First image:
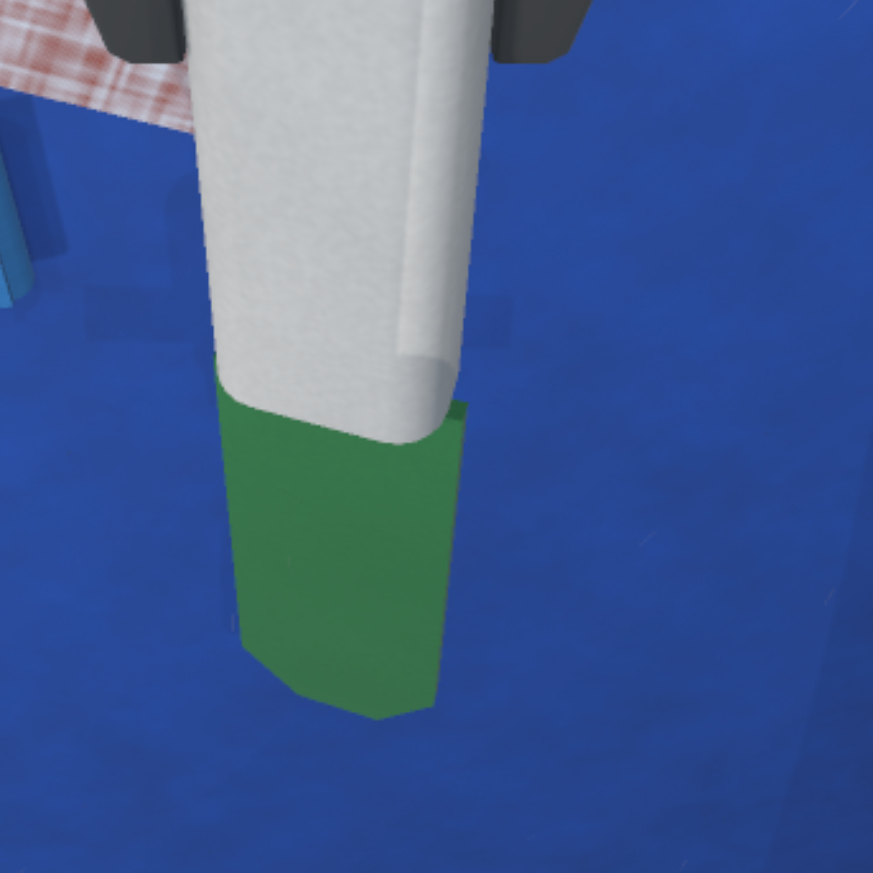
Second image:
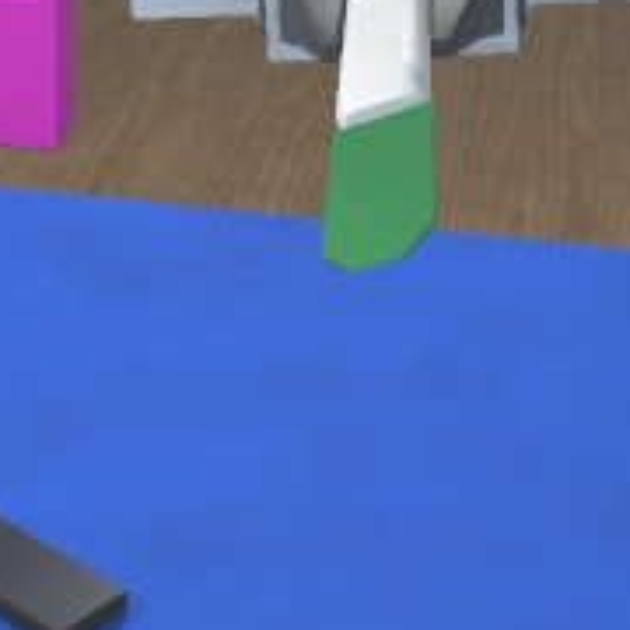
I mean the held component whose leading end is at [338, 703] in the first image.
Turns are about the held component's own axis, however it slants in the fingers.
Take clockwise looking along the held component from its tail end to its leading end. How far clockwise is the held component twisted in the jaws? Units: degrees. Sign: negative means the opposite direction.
17.2
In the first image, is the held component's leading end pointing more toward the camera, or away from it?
away
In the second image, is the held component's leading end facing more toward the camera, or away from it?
toward
